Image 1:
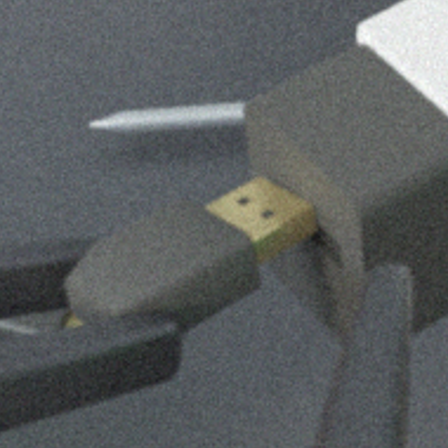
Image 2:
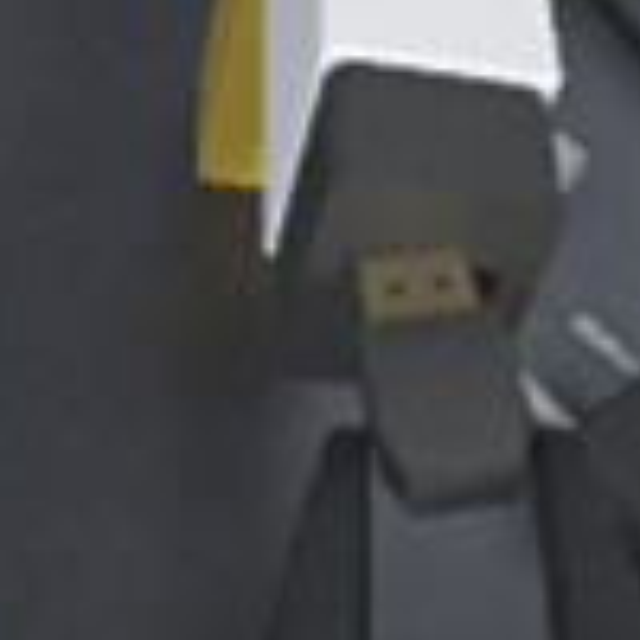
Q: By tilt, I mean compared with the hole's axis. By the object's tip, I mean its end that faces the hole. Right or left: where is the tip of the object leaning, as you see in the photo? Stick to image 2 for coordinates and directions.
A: left
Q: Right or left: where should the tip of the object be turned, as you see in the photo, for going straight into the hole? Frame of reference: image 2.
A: right
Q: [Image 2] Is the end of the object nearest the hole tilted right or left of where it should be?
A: left
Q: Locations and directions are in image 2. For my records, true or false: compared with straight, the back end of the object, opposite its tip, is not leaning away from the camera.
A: True
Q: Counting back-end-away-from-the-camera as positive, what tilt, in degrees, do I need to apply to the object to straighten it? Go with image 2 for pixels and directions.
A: 4 degrees
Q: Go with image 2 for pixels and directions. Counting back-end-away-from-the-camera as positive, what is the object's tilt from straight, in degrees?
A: -4 degrees
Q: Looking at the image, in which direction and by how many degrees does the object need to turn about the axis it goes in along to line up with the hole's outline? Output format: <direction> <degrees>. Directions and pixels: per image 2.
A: clockwise 14
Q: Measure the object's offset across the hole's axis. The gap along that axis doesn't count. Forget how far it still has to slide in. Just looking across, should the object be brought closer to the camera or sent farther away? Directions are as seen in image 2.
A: farther away
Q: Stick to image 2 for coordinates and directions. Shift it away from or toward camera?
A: Away
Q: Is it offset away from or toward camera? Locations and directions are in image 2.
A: Toward
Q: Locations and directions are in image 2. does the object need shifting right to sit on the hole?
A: yes
